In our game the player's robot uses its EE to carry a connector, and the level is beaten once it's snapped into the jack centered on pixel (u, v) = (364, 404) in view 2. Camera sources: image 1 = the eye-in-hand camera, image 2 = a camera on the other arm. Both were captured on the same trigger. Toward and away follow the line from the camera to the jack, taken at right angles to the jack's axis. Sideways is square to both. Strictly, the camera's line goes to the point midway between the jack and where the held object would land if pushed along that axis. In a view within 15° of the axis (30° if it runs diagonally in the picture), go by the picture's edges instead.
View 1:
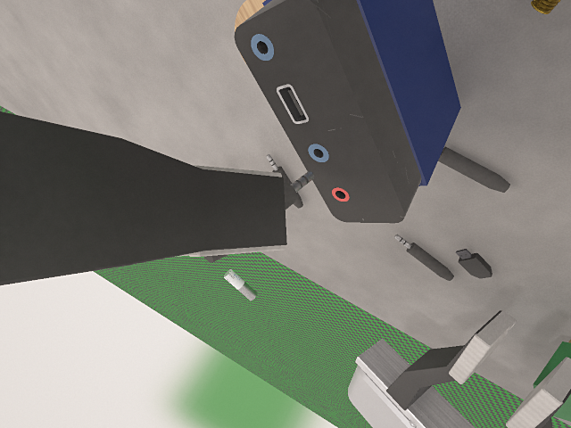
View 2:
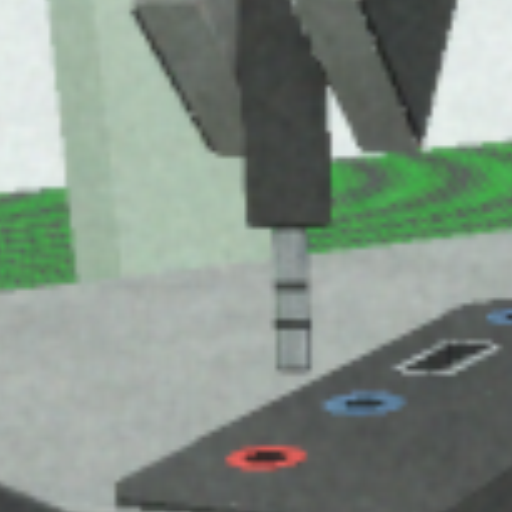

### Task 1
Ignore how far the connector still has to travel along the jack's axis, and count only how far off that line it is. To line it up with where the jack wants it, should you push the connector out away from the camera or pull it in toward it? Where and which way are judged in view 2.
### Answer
Push out
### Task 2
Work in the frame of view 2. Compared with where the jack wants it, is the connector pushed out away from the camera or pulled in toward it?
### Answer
Pulled in
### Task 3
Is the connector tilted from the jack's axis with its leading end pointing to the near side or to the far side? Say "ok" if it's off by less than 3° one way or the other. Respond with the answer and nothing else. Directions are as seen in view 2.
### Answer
near side
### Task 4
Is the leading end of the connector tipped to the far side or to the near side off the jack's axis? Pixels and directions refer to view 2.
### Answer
near side
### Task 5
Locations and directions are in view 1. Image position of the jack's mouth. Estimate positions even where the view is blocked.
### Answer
(318, 153)
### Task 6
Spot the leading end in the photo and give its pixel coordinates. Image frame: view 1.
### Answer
(311, 174)
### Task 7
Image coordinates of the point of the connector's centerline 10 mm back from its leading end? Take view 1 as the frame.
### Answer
(294, 187)
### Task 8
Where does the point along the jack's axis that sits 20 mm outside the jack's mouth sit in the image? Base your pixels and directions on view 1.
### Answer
(292, 189)
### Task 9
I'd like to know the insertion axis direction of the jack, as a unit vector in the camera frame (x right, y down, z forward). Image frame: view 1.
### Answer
[0.49, -0.69, 0.53]
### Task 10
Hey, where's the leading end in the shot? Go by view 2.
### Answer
(294, 373)
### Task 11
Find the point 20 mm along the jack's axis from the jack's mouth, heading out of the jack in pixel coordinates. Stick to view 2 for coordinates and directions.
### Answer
(352, 200)
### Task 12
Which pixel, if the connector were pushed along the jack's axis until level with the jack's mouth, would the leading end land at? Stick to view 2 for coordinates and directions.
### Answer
(297, 416)
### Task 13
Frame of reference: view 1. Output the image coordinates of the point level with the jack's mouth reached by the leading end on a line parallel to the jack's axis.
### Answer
(316, 167)
